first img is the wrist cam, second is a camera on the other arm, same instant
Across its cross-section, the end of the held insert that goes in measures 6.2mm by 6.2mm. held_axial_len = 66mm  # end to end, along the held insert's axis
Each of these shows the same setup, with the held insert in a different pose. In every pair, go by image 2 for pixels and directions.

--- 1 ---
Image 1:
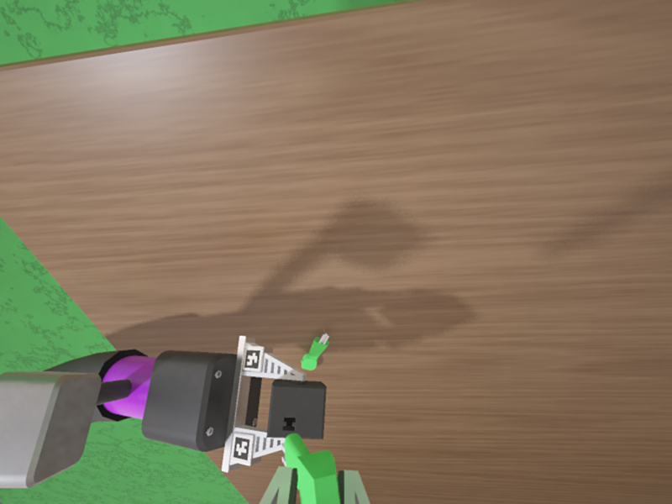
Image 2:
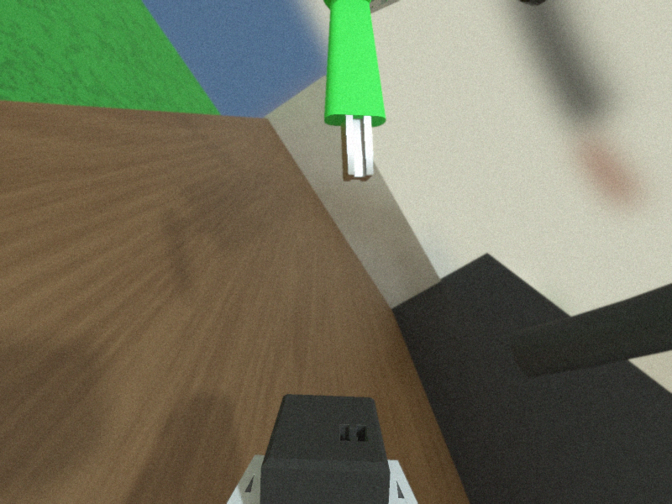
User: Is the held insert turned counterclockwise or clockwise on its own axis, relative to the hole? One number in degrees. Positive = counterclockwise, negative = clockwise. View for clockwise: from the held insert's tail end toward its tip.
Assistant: 11

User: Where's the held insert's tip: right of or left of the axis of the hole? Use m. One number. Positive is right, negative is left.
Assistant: -0.0020

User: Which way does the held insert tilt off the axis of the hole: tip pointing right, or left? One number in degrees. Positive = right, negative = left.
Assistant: 5
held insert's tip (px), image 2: (357, 178)
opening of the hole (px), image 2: (353, 432)
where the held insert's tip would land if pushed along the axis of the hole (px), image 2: (346, 432)
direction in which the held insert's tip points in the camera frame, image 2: [0.04, 1.00, -0.06]

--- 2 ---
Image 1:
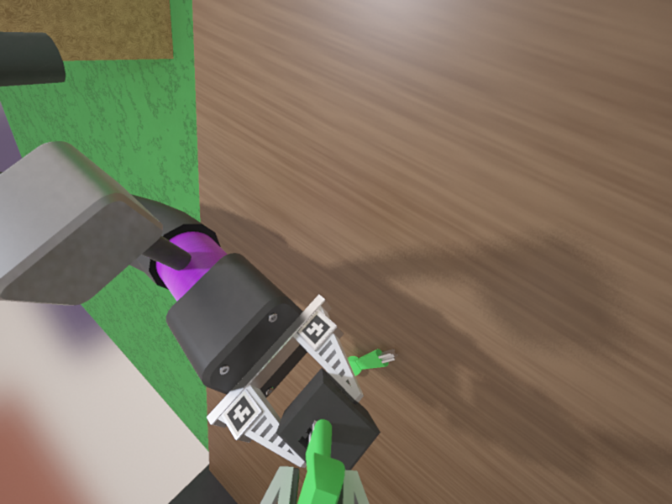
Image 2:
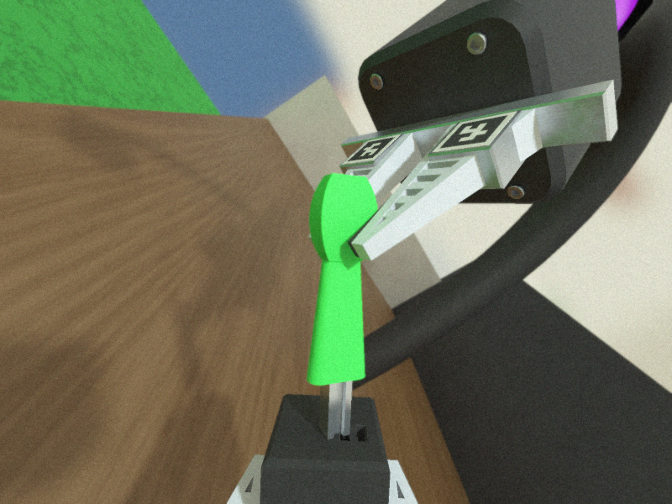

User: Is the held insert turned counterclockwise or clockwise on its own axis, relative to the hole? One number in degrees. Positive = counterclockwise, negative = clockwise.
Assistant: 24

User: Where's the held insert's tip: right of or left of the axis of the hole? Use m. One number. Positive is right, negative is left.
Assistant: -0.0051

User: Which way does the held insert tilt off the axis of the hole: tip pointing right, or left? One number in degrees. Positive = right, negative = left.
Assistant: 0
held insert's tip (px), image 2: (333, 430)
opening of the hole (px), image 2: (353, 432)
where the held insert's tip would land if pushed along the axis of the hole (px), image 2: (333, 431)
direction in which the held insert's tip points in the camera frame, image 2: [-0.04, 1.00, 0.07]

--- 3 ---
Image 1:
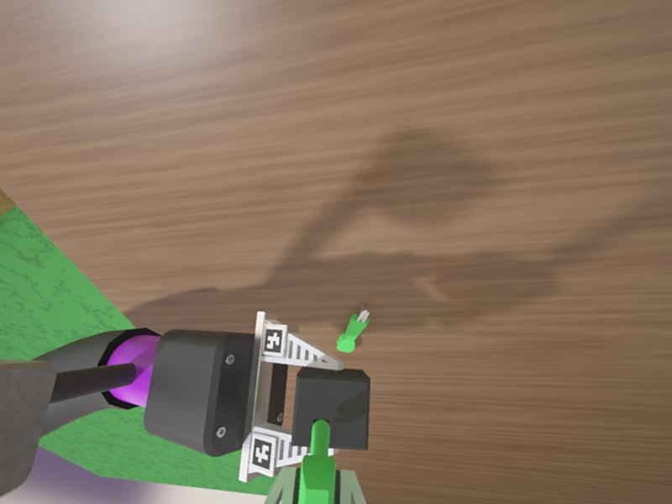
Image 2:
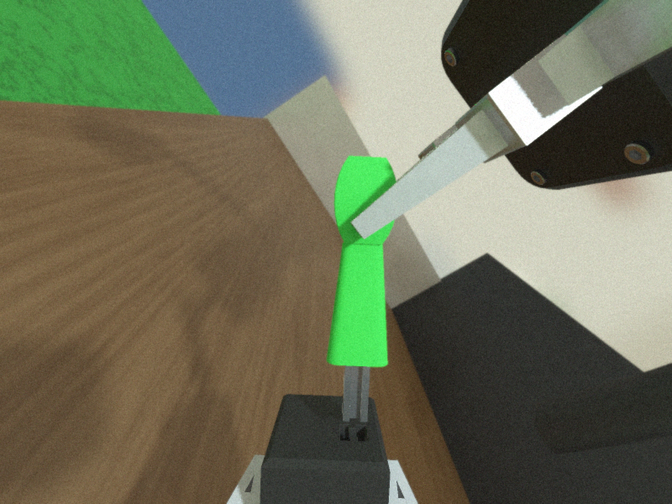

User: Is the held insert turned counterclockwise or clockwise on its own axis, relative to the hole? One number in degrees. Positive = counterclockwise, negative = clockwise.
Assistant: 0

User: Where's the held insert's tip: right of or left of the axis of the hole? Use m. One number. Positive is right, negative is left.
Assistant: 0.0000

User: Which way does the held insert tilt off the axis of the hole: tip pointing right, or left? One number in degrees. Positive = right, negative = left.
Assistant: 0
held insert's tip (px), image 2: (354, 415)
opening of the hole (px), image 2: (353, 432)
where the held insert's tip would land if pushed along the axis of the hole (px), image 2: (353, 432)
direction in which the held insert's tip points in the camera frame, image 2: [-0.04, 1.00, 0.07]

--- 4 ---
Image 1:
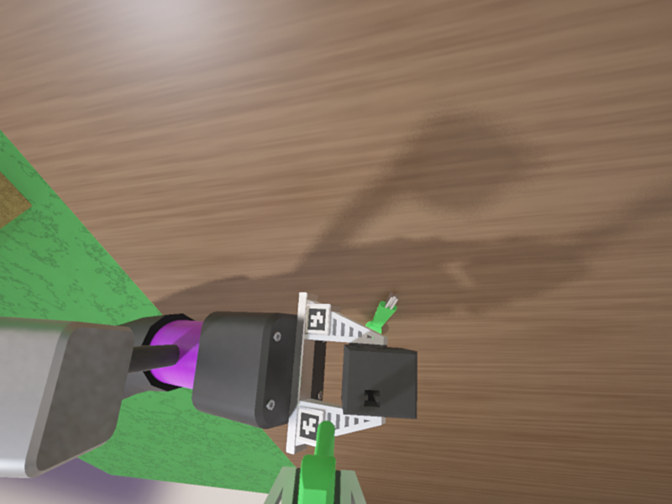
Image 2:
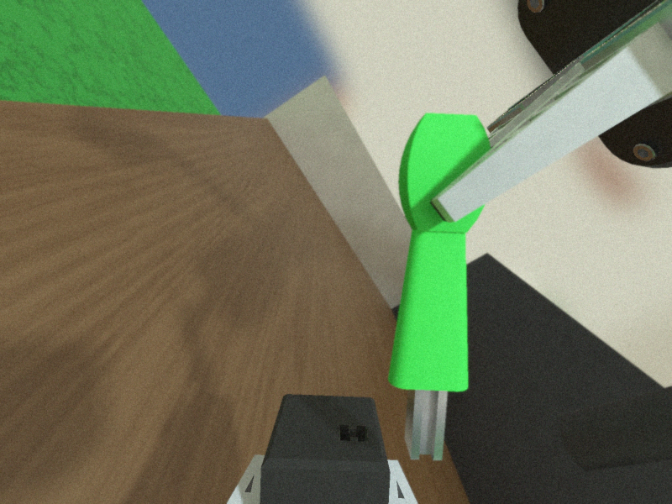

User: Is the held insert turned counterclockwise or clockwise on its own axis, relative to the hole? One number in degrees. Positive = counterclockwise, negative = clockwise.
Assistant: 0

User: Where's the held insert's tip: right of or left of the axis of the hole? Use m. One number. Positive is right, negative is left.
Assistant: 0.0159

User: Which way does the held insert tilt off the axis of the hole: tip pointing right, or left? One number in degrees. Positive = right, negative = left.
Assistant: 0
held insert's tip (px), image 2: (422, 449)
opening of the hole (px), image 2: (353, 432)
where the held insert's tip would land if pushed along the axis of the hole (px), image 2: (419, 489)
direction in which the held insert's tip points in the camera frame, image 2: [-0.04, 0.99, 0.10]
